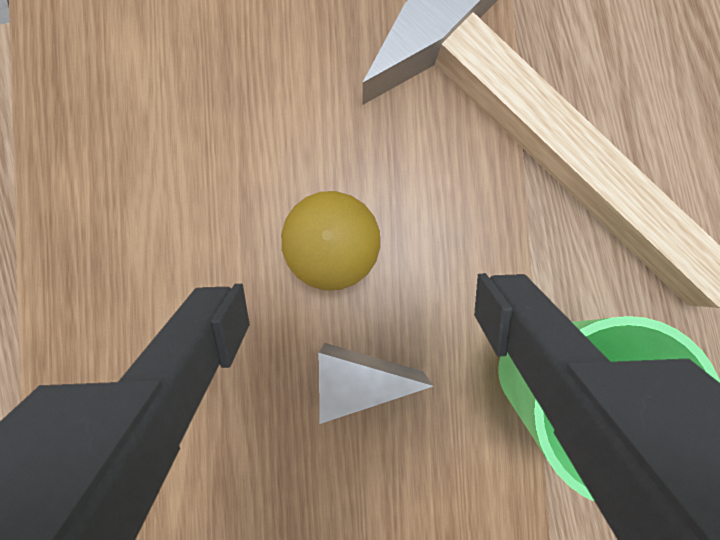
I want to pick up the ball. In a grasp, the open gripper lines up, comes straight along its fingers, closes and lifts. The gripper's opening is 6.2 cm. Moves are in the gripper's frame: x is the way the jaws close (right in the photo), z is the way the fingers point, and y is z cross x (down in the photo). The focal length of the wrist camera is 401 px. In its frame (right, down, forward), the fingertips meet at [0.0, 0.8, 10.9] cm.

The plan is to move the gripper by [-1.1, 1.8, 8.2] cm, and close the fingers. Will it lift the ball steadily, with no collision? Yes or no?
No

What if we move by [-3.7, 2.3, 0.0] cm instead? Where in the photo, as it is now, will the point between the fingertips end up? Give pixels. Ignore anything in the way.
[239, 373]

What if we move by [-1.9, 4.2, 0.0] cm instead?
[304, 420]

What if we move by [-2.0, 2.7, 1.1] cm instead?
[301, 361]

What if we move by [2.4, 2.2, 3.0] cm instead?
[427, 310]

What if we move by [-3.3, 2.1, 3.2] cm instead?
[269, 313]

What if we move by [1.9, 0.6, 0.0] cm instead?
[429, 317]

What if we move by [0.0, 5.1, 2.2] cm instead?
[364, 393]
